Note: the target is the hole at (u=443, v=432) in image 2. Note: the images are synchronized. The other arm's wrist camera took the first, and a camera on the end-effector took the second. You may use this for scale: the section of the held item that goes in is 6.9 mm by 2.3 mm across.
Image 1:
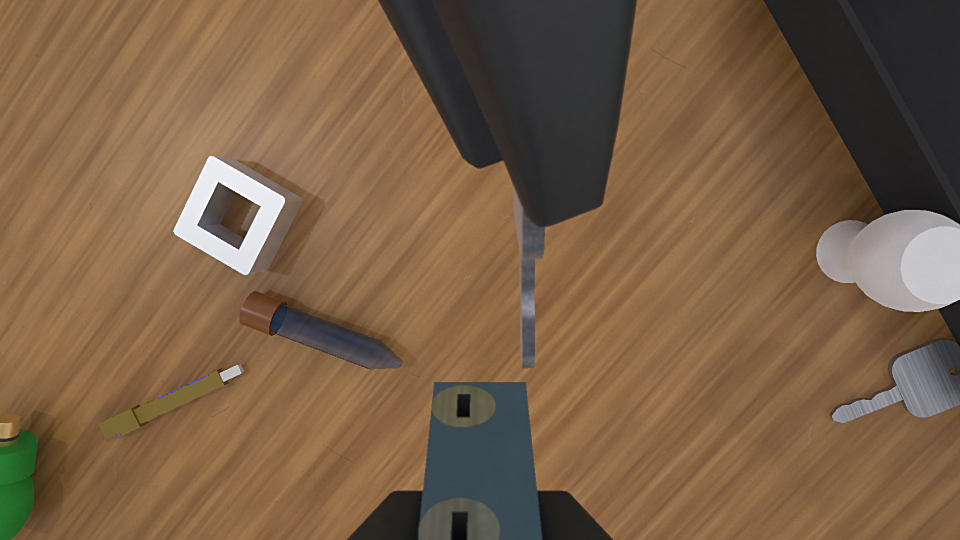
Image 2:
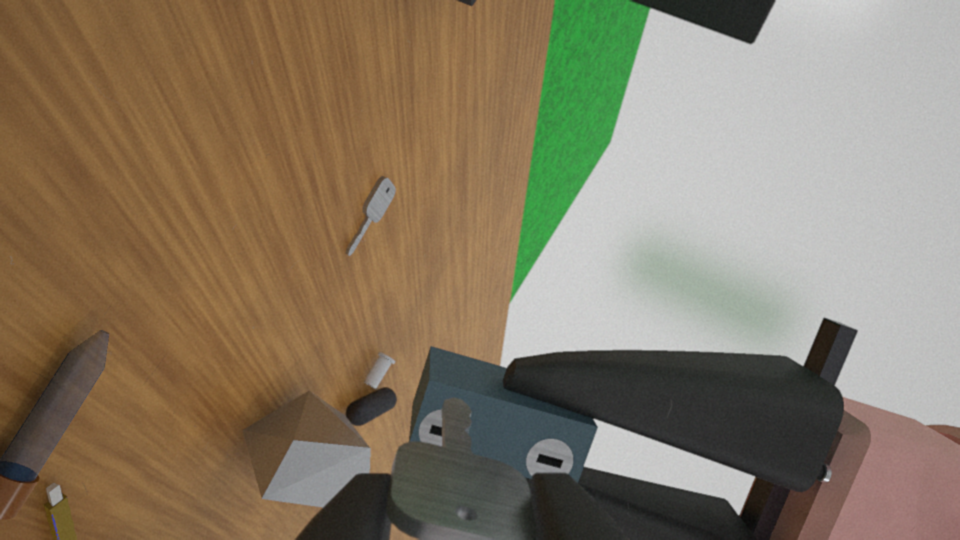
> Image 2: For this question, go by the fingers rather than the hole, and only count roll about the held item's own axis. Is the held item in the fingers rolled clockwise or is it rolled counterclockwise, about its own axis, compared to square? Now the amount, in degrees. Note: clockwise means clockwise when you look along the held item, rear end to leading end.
clockwise, 17°
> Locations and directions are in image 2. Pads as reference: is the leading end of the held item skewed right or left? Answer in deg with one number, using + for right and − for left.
-2
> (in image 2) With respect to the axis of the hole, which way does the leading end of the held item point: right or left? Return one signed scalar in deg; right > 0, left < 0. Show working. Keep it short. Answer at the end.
Leading end at (456,402)
50 mm back along its center line: (463,525)
If it were straight, that would be at (464,514)
The difference has a component of 1.3 px left
At about 5.81 px/mm, that's 1.3 / 5.81 = 0.2 mm
Its rear end leans asin(0.2 / 50) = 0° that way
=> 0
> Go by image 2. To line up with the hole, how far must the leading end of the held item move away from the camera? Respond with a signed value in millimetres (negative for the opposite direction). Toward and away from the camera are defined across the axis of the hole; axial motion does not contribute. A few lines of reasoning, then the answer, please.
Image 2: leading end at (456,402), hole at (443,432)
Image 1: leading end at (527,365), hole at (463,405)
Let g be the gap along the axis, d the offset away from image 2's camera, and s the offset to the right in image 2
s ≈ 3.7 mm
In image 2 it looks -7.0 mm out along the axis: 0.42 g + 0.91 d - 0.02 s = -7.0
In image 1 it looks 7.5 mm out along the axis: 0.77 g - 0.19 d - 0.6 s = 7.5
Solving: g = 9.6 mm, d = -12.1 mm
=> 12.1
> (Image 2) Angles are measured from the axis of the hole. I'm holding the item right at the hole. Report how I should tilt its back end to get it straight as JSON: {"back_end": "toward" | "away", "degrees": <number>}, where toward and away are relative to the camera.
{"back_end": "toward", "degrees": 2}
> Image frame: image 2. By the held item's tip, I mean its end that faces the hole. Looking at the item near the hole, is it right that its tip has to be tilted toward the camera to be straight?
No
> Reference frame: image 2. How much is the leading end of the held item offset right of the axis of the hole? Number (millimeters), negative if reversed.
3.7
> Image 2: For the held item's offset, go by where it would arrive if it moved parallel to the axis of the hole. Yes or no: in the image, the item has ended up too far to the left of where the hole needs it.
No
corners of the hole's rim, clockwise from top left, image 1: (457,394), (470,394), (469,417), (456,417)
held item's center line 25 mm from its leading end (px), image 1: (527,249)
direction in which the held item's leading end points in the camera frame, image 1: [0.04, 0.88, 0.47]
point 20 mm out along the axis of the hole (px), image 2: (443,468)
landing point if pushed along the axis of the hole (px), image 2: (455,388)
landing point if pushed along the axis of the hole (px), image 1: (525,403)
